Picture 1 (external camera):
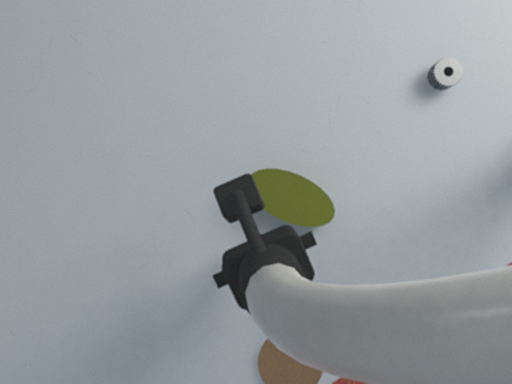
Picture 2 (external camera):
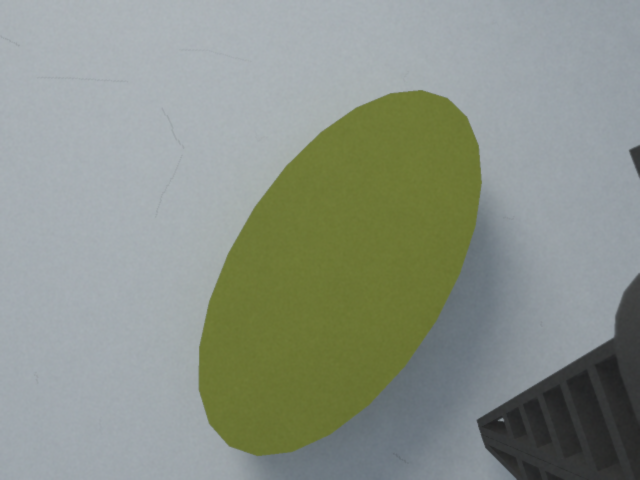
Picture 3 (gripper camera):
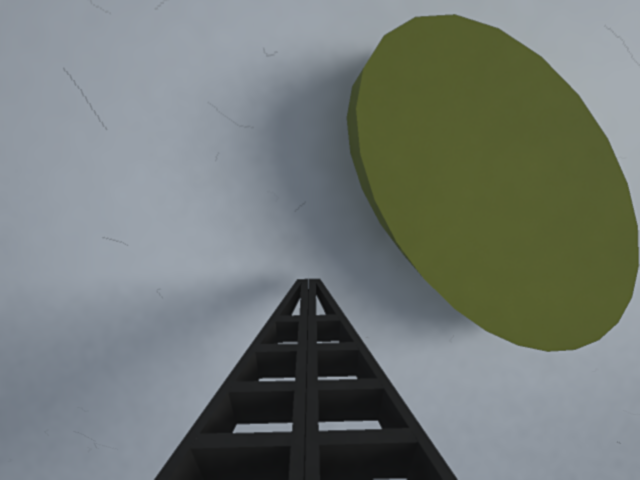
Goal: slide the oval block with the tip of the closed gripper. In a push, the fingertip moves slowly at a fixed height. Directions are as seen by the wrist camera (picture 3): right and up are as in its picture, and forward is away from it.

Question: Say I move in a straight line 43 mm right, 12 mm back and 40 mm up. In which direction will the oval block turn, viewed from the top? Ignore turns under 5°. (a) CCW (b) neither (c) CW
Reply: c

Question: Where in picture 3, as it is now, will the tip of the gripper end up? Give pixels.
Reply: (437, 169)
